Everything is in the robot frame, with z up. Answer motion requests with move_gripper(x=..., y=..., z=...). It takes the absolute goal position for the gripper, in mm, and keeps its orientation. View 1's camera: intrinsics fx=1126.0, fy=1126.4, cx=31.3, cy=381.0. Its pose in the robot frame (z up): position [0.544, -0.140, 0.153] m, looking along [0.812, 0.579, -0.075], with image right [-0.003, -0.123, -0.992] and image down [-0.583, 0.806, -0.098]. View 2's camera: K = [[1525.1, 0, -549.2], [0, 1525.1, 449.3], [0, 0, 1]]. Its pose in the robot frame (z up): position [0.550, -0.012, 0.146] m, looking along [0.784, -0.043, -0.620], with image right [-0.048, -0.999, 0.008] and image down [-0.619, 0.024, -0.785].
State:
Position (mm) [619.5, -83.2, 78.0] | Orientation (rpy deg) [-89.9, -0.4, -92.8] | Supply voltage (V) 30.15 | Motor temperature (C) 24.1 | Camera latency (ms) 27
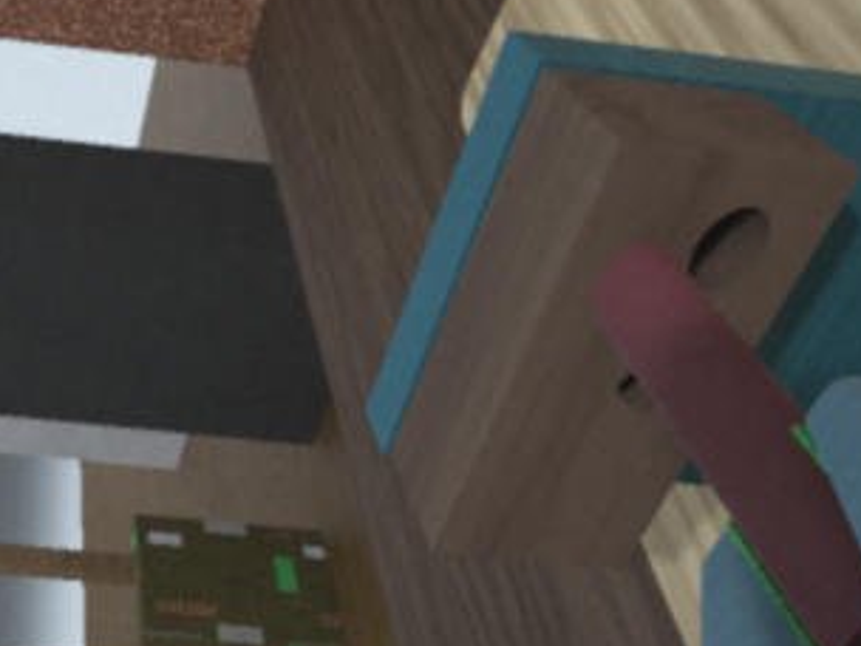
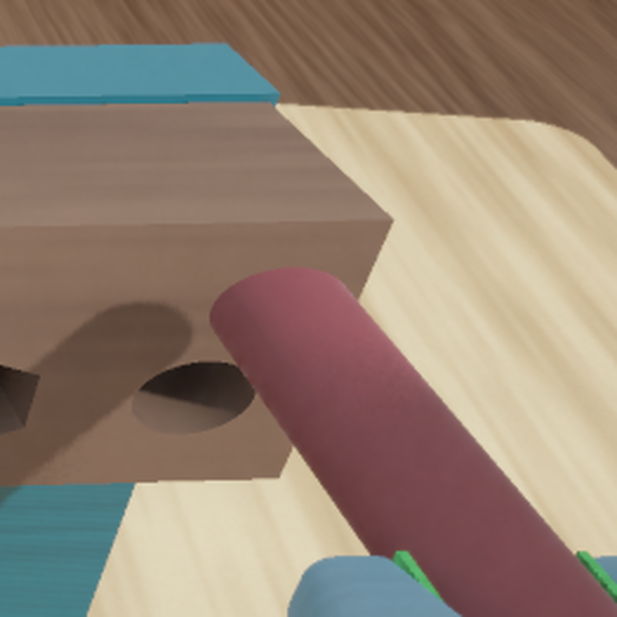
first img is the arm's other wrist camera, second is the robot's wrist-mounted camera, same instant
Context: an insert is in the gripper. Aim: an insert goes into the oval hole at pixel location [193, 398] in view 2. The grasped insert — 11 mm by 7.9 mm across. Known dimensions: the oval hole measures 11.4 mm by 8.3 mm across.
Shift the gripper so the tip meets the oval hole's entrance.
move_gripper(x=627.8, y=-84.6, z=62.8)
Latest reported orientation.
[-89.9, -0.4, -92.8]
